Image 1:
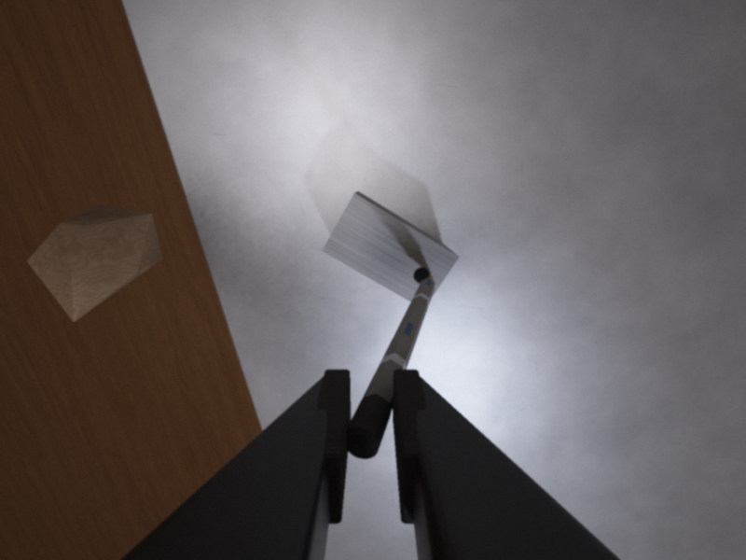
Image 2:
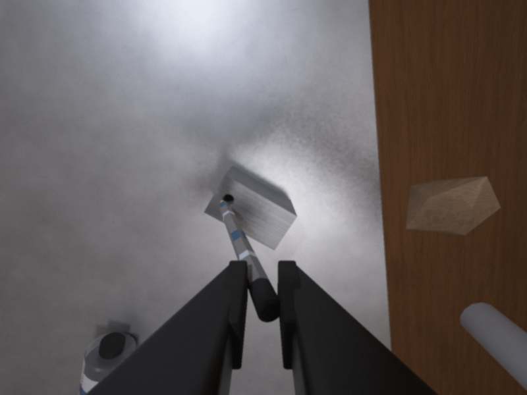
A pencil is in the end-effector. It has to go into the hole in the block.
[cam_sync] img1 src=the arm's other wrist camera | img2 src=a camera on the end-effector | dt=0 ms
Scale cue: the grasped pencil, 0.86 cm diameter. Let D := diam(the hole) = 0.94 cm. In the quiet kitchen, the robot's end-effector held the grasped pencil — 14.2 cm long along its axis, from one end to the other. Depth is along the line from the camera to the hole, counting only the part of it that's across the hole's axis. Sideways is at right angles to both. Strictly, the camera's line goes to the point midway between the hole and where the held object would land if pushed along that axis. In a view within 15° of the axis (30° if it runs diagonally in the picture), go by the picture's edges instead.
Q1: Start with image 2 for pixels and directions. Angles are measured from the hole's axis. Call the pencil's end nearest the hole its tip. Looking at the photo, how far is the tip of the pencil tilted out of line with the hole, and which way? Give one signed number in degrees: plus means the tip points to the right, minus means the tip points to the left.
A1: -13.1°
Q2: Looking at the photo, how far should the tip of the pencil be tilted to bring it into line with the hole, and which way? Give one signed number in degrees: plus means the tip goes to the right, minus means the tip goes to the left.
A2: 13.1°
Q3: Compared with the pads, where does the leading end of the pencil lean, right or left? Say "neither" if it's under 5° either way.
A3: Left
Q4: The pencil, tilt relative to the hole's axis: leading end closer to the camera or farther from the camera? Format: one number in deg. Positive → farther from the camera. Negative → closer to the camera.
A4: 8.8
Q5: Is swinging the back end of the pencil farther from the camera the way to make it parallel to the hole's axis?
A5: Yes
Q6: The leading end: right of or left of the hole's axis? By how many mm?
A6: Left, 5.1 mm
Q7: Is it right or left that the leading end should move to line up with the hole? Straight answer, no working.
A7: Right
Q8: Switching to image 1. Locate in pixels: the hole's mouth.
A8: (421, 275)
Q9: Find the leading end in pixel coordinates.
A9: (431, 276)
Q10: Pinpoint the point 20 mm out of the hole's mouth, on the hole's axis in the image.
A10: (426, 284)
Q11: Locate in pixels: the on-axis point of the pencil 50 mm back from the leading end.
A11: (419, 304)
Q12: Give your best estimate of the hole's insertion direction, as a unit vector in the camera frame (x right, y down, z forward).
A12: [0.00, -0.27, 0.96]
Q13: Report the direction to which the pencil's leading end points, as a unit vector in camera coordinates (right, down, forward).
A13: [0.27, -0.28, 0.92]
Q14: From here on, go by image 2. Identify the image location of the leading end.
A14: (221, 200)
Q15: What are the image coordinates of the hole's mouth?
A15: (228, 199)
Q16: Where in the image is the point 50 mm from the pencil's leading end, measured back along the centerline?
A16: (229, 218)
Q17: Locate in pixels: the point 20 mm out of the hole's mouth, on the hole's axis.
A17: (224, 207)
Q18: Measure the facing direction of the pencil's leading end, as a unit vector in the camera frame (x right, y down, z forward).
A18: [-0.27, -0.24, 0.93]
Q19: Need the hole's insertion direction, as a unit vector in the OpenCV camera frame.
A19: [0.00, -0.27, 0.96]
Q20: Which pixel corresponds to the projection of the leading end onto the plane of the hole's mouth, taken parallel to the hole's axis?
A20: (221, 199)
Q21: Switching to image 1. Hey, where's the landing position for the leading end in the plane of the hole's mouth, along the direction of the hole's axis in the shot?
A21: (431, 275)
